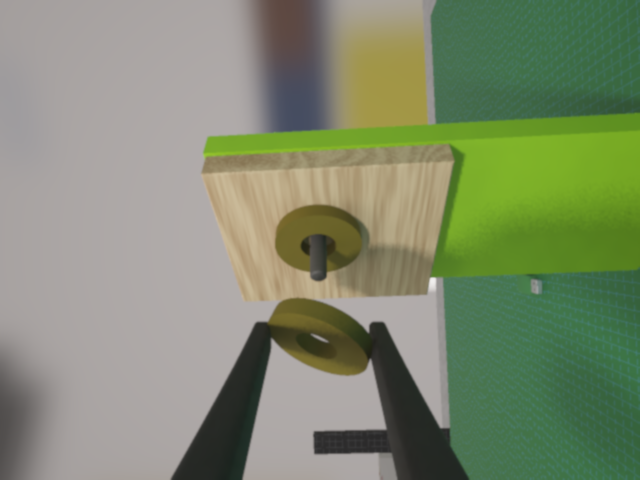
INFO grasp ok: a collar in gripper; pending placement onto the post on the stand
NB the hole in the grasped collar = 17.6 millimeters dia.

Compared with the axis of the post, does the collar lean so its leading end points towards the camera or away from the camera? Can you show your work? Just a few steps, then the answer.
Leading end at (323, 330)
10 mm back along its center line: (313, 351)
If it were straight, that would be at (323, 353)
The difference has a component of 0.3 px away from the camera
At about 1.24 px/mm, that's 0.3 / 1.24 = 0.2 mm
Its tail end leans asin(0.2 / 10) = 1° that way, so its leading end points towards the camera
So: Towards
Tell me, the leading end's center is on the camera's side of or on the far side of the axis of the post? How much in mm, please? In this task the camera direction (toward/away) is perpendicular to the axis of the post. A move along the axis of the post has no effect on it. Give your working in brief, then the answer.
Leading end at (323, 330), post at (318, 277)
Gap along the axis ≈ 31.4 mm
Pushed straight on, it lands at (322, 268)
Its miss has a component of 8.6 px towards the camera
Scale that way ≈ 1.35 px/mm
Offset = 8.6 / 1.35 = 6.4 mm
So: Camera's side, 6.4 mm
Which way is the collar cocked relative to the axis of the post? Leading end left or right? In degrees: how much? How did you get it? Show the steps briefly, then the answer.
Leading end at (323, 330)
10 mm back along its center line: (313, 351)
If it were straight, that would be at (323, 353)
The difference has a component of 9.6 px left
At about 2.58 px/mm, that's 9.6 / 2.58 = 3.7 mm
Its tail end leans asin(3.7 / 10) = 22° that way, so its leading end points right
So: Right, 22°
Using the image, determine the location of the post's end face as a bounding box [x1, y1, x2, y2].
[311, 273, 325, 281]
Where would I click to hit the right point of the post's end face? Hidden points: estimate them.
(325, 277)
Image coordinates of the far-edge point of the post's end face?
(318, 281)
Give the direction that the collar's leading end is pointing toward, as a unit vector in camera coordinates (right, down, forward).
[0.37, -0.71, 0.60]
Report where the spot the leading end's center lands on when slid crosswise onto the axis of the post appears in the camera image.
(318, 338)
